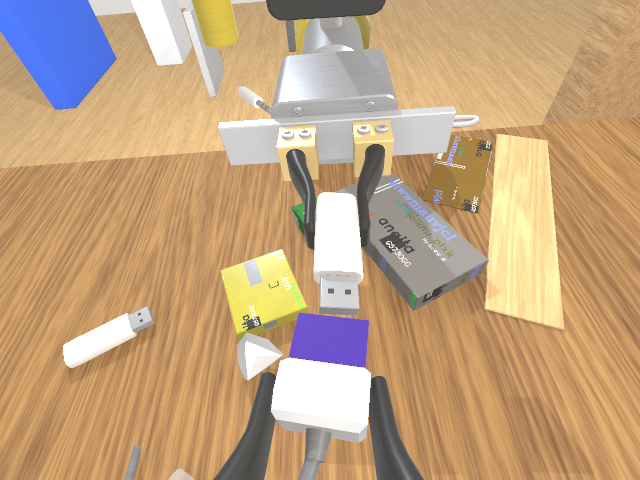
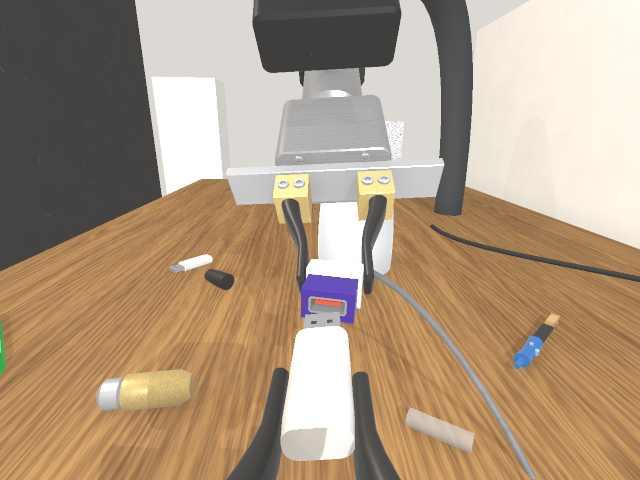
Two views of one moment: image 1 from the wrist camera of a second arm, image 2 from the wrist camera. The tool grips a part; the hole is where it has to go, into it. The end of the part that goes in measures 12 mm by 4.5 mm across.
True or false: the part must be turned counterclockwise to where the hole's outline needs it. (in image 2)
False
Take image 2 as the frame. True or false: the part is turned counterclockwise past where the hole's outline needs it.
True
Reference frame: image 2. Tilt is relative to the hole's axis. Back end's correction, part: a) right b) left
b
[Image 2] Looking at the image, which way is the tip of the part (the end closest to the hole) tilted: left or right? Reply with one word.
left
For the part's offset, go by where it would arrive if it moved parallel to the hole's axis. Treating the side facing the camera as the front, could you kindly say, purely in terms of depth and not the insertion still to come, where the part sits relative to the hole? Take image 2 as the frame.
Behind it
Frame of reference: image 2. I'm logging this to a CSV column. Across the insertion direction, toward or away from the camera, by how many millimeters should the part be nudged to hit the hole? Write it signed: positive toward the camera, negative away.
2
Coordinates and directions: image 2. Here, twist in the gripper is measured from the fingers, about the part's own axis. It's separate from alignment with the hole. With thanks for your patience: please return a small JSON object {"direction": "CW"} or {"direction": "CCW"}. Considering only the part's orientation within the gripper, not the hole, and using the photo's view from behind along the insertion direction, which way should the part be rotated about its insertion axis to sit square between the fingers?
{"direction": "CW"}
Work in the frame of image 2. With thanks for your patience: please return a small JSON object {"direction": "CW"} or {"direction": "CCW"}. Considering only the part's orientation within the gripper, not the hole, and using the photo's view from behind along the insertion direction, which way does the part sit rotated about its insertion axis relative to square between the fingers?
{"direction": "CCW"}
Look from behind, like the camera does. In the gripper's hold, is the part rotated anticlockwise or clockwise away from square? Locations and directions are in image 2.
It's rotated anticlockwise by 9 degrees.
